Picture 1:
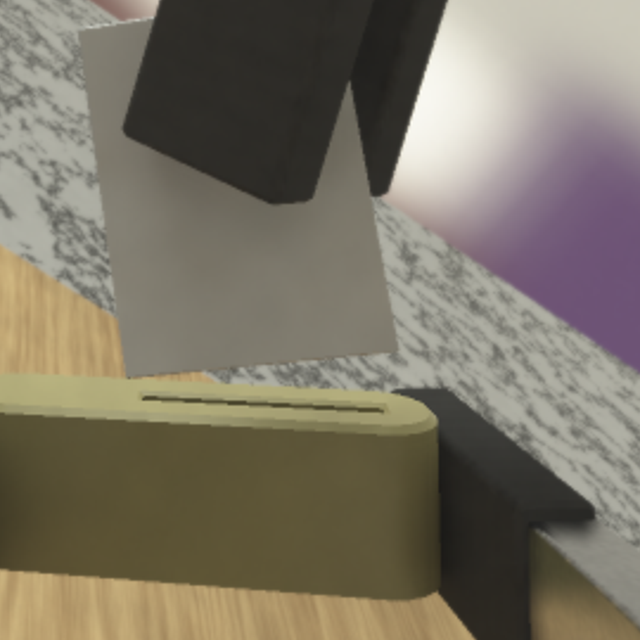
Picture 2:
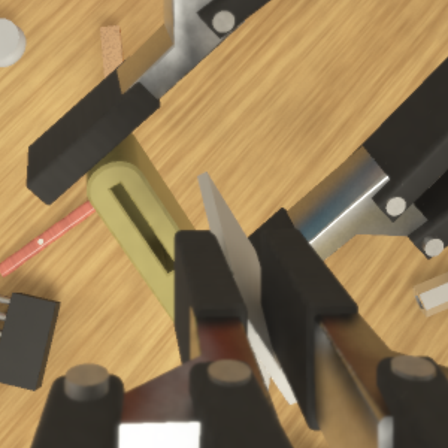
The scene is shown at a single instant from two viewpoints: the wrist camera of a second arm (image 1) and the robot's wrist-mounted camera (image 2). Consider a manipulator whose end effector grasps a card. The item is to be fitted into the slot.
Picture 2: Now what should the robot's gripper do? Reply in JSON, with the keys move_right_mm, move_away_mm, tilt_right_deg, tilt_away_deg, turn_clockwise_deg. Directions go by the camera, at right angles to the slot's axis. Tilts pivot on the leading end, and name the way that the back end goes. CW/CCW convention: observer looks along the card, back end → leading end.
{"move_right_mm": -17.0, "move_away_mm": 4.1, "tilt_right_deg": 3, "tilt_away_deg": -10, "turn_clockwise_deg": -2}
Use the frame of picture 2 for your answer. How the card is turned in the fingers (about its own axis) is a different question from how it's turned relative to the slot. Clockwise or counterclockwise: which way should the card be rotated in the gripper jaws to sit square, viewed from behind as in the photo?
Clockwise
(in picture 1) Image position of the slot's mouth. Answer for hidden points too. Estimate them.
(261, 401)
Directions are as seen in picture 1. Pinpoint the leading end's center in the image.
(260, 363)
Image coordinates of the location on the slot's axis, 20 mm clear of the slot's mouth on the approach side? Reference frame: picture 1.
(259, 204)
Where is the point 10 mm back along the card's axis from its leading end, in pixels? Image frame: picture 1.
(241, 248)
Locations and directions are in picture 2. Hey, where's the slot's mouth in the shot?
(144, 230)
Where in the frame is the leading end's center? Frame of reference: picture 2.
(226, 213)
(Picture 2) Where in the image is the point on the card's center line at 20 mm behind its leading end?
(250, 298)
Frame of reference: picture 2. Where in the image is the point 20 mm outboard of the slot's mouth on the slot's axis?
(156, 296)
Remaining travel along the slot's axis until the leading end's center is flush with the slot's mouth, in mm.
8.5 mm
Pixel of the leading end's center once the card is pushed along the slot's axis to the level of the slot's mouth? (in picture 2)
(218, 189)
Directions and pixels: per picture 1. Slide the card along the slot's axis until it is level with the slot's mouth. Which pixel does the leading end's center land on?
(261, 462)
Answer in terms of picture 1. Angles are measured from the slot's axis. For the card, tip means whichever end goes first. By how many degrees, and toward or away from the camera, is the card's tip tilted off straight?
5 degrees, toward the camera.
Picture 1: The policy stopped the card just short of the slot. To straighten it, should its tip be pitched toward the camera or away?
Its tip should be pitched away from the camera.
